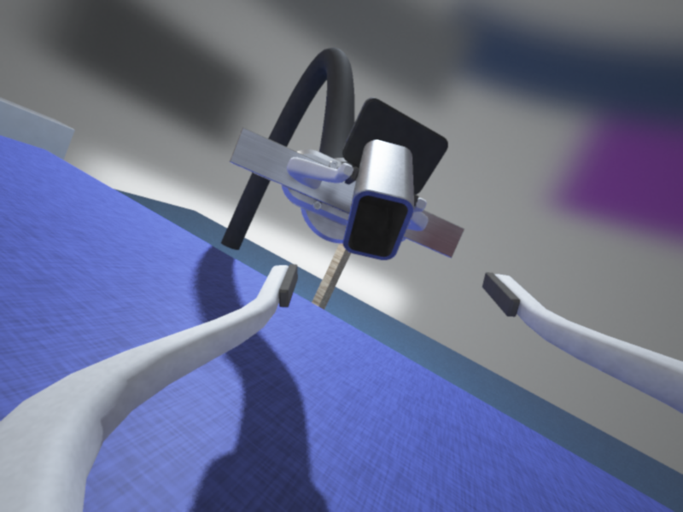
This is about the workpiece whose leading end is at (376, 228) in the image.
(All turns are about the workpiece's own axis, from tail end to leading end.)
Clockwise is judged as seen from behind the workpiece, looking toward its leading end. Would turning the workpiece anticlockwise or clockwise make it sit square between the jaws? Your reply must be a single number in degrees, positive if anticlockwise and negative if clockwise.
12

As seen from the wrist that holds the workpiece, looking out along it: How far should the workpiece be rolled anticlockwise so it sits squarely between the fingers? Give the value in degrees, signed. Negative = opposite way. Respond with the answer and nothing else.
12

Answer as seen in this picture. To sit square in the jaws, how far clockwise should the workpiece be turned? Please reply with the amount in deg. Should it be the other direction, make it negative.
12
